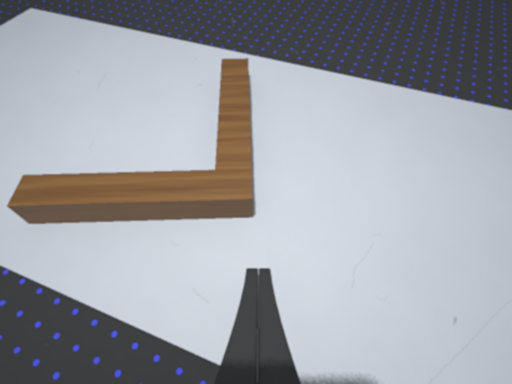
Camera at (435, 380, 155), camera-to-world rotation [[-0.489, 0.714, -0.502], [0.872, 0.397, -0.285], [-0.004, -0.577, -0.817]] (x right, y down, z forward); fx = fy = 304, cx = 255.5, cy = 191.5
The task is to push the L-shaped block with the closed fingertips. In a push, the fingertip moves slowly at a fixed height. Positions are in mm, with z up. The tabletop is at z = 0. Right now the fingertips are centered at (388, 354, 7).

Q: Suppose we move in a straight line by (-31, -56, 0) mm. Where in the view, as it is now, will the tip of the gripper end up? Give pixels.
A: (202, 185)

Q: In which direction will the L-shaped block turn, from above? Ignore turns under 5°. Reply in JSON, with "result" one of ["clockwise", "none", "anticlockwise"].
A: {"result": "none"}
